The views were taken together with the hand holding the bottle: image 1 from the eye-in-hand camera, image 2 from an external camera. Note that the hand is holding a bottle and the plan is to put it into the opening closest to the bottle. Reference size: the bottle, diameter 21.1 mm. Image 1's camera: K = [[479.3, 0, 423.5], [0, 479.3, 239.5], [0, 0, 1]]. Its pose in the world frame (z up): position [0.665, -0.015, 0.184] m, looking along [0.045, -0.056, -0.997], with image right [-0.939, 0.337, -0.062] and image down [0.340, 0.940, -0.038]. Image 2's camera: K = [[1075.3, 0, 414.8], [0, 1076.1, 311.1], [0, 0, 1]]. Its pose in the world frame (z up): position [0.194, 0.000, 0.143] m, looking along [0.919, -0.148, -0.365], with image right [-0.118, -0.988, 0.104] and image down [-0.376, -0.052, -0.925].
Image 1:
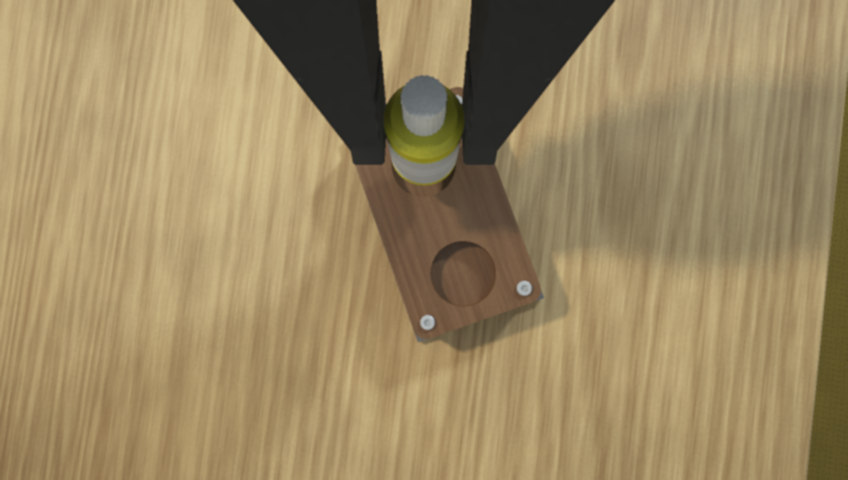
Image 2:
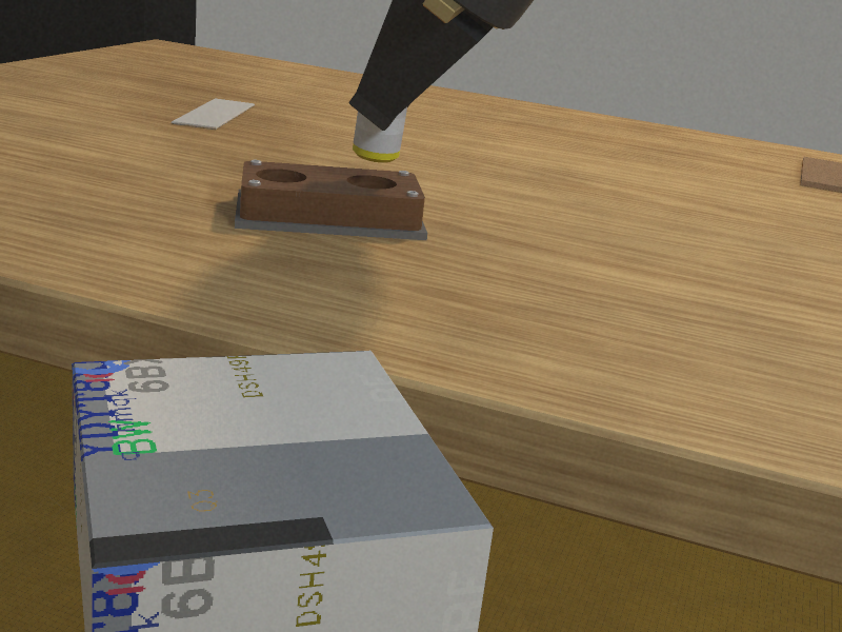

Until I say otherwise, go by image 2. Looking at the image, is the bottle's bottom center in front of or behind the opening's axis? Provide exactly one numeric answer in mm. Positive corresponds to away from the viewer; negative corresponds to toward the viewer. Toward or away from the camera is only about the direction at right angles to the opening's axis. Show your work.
Bottom at [375, 156], opening at [371, 182]
Gap along the axis ≈ 12.3 mm
Pushed straight in, it lands at [372, 182]
Its miss has a component of 0.6 px toward the viewer
Scale that way ≈ 0.57 px/mm
Offset = 0.6 / 0.57 = 1.1 mm
Answer: -1.1

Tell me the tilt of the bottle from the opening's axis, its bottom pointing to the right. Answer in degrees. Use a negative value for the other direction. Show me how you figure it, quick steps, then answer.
Bottom at [375, 156]
10 mm back along its center line: [378, 134]
If it were straight, that would be at [377, 133]
The difference has a component of 1.4 px to the right
At about 2.27 px/mm, that's 1.4 / 2.27 = 0.6 mm
Its top leans asin(0.6 / 10) = 3° that way, so its bottom points to the left
Answer: -3
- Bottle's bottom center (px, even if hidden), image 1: [424, 155]
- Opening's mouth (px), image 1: [423, 164]
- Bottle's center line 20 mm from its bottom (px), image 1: [424, 134]
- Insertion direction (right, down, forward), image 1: [0.06, 0.04, 1.00]
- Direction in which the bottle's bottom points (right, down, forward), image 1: [0.00, 0.12, 0.99]
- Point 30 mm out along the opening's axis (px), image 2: [377, 115]
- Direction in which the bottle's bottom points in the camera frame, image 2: [-0.17, 0.89, 0.43]
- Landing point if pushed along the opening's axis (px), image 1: [426, 162]

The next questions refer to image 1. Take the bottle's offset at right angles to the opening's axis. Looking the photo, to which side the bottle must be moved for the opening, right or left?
Left

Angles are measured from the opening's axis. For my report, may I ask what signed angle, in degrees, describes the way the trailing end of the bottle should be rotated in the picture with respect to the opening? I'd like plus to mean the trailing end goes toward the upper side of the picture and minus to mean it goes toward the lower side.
-5°

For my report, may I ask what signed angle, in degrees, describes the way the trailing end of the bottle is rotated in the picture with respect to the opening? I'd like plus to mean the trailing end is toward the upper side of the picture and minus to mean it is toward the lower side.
+5°
